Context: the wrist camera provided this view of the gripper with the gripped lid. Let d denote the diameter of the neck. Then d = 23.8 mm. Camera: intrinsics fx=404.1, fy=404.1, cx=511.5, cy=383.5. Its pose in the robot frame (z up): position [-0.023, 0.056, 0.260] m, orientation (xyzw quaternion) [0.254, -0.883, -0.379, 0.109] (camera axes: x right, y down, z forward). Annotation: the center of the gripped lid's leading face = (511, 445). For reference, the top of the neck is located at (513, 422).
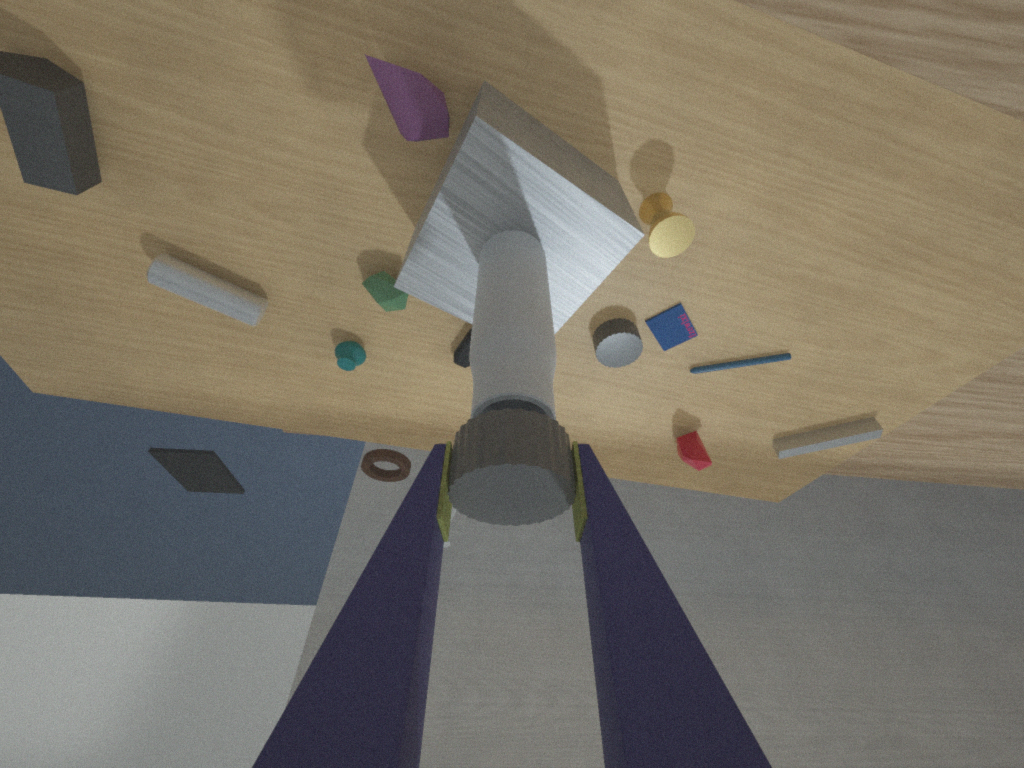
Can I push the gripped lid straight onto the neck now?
Yes. It's lined up and straight, so slide it straight on.
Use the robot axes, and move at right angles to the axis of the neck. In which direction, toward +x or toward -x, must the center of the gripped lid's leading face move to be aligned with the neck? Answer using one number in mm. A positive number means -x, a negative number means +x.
0.2
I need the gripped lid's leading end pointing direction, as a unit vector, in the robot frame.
[0.00, 0.00, -1.00]
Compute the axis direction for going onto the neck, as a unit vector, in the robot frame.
[0.00, 0.00, -1.00]
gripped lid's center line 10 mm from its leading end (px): (511, 478)
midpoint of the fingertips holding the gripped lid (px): (512, 455)
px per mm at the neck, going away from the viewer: 2.2
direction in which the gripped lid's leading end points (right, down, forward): [0.00, -0.73, 0.69]
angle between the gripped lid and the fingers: 0.5°
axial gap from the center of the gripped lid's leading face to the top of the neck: 7.6 mm
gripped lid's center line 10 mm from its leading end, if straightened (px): (511, 478)
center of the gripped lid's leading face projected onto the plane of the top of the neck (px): (511, 422)
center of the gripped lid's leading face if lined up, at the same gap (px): (513, 445)
